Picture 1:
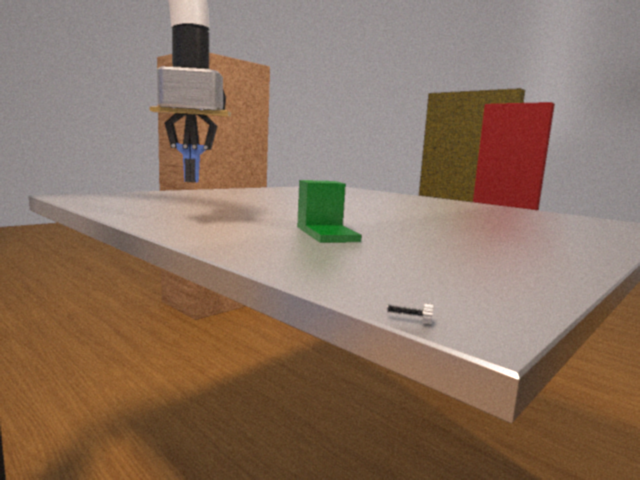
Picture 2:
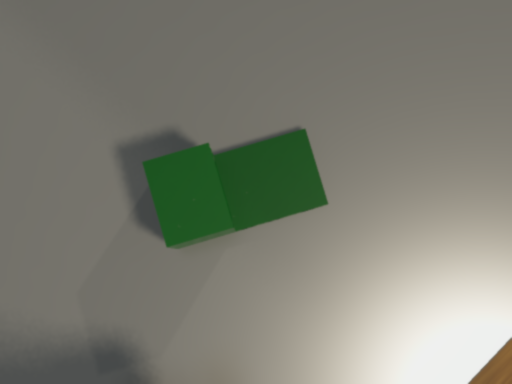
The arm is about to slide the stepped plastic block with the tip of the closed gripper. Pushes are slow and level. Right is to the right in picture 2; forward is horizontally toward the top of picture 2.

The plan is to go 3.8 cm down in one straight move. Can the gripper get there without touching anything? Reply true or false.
true
